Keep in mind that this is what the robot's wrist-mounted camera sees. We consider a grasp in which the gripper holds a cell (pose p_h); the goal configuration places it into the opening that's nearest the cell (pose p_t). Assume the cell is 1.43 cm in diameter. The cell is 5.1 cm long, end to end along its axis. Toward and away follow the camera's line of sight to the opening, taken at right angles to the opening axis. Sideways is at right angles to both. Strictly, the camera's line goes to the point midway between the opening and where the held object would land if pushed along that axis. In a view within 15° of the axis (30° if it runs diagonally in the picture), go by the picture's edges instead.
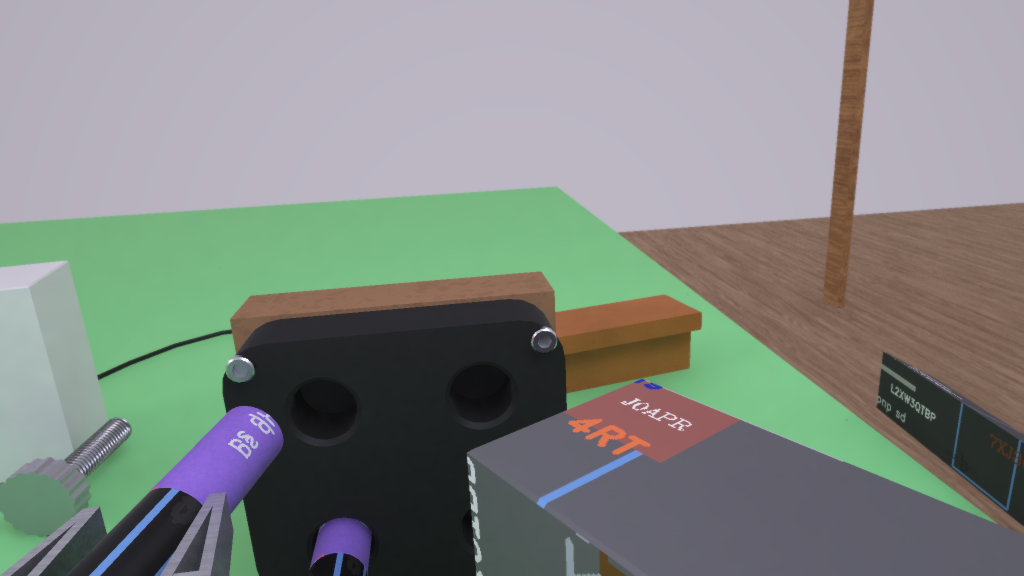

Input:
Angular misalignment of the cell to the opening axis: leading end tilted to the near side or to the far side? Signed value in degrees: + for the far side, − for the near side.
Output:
-14
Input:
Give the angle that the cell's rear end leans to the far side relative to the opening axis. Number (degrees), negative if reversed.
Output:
+14
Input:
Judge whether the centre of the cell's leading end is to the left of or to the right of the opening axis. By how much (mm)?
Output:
Left, 13 mm
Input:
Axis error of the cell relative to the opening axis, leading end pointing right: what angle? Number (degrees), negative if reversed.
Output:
+12
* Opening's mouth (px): (323, 412)
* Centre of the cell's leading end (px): (253, 432)
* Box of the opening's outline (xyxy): [289, 382, 356, 441]
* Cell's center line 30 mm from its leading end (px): (167, 530)
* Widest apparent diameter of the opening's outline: 68 px
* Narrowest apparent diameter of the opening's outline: 59 px
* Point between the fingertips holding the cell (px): (159, 519)
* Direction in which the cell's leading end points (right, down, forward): [0.17, -0.39, 0.90]
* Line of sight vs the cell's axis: 47°
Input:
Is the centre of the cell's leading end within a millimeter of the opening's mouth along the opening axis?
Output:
No
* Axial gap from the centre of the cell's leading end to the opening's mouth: 15 mm
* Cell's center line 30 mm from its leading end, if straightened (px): (212, 514)
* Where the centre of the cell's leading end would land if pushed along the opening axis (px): (269, 401)
